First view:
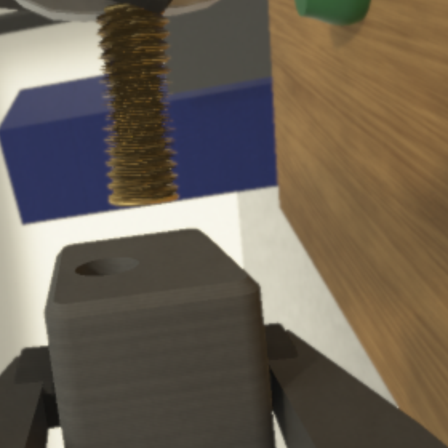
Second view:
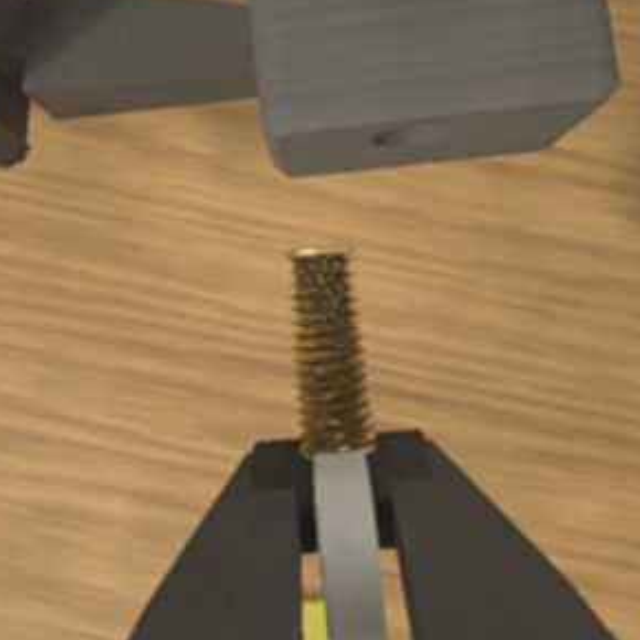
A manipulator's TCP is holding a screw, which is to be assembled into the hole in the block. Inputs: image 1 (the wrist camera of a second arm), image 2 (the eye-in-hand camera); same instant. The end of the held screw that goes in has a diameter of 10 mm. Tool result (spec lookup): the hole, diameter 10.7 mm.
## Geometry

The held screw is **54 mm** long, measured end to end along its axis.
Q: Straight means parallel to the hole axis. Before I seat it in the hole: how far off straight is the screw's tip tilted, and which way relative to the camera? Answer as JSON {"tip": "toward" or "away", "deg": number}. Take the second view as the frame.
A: {"tip": "toward", "deg": 3}
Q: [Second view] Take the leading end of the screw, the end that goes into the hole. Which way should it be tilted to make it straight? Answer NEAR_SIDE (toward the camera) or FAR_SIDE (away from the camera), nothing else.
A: FAR_SIDE
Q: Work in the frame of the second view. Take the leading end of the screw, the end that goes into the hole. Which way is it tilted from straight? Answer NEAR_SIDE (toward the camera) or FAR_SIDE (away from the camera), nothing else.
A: NEAR_SIDE
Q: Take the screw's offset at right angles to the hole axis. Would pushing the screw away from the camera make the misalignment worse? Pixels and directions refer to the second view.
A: Yes
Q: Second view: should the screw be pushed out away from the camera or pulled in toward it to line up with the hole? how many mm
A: pulled in toward the camera, 5.4 mm
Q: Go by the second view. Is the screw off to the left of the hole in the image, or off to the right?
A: It's off to the left.
